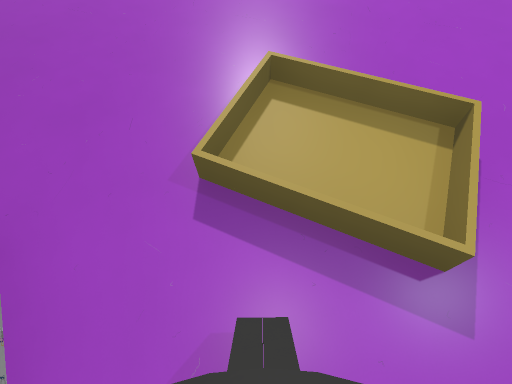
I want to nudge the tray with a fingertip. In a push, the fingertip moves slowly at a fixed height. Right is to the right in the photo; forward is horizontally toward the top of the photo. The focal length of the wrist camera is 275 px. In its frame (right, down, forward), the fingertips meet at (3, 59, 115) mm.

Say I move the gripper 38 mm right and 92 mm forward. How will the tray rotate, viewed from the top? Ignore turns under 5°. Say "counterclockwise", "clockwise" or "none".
none

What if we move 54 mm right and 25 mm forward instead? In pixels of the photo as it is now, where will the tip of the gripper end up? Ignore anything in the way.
(377, 272)

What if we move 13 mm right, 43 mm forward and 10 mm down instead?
(286, 244)

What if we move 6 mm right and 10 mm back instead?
(277, 360)

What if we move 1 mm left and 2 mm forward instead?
(260, 326)

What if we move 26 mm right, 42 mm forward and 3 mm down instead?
(313, 241)
